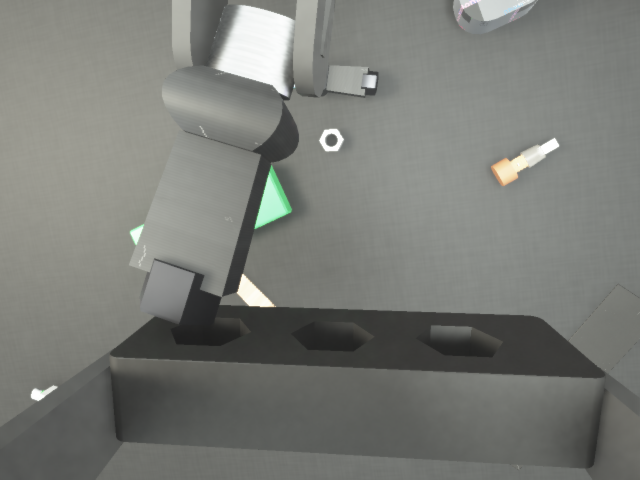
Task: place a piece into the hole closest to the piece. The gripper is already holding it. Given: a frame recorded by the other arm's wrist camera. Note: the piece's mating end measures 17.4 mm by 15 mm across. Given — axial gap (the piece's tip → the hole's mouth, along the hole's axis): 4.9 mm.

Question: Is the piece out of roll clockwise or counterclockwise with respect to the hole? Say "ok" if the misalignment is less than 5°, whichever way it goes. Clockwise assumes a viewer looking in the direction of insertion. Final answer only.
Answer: ok

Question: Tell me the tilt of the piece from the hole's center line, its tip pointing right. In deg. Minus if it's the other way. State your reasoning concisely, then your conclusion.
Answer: Tip at [175, 312]
50 mm back along its center line: [245, 87]
If it were straight, that would be at [161, 64]
The difference has a component of 84.3 px right
At about 5.12 px/mm, that's 84.3 / 5.12 = 16.5 mm
Its back end leans asin(16.5 / 50) = 19° that way, so its tip points left
=> -19

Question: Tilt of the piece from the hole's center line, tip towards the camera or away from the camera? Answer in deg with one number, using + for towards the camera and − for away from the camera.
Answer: 5

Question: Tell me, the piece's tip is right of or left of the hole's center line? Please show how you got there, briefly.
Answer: Tip at [175, 312], hole at [210, 330]
Gap along the axis ≈ 4.9 mm
Pushed straight in, it lands at [176, 334]
Its miss has a component of 34.2 px left
Scale that way ≈ 4.8 px/mm
Offset = 34.2 / 4.8 = 7.1 mm
=> left

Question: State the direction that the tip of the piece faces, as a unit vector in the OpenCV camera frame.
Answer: [-0.30, 0.95, 0.01]
